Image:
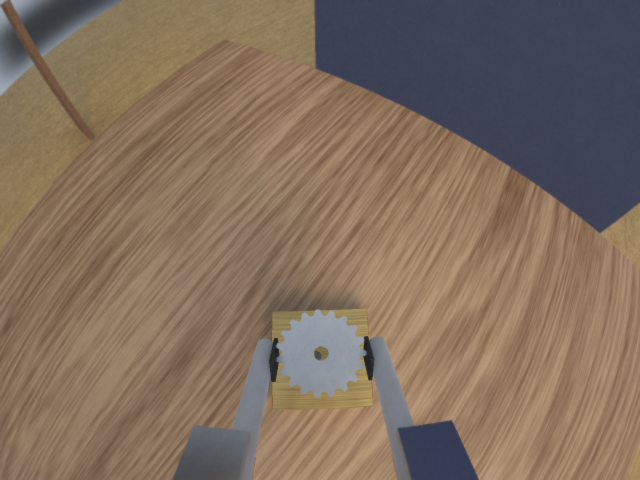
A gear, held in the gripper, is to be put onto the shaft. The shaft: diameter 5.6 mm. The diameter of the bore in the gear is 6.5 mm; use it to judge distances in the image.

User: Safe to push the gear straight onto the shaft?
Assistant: Not yet. Tilt the gear's tail end 2 degrees up in the image, pivoting on its lower end. Move the gear 2.7 mm left. Then slide it straight on.
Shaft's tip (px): (315, 356)
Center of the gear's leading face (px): (321, 354)
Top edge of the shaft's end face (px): (315, 351)
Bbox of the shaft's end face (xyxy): [310, 351, 321, 361]
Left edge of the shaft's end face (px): (310, 356)
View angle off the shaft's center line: 4 degrees
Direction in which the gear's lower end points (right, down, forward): [0.02, 0.39, 0.92]
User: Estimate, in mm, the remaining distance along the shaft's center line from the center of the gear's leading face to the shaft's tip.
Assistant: Can't tell exactly from nearly end-on: roughly 12 to 29 mm. A look from the side would help.
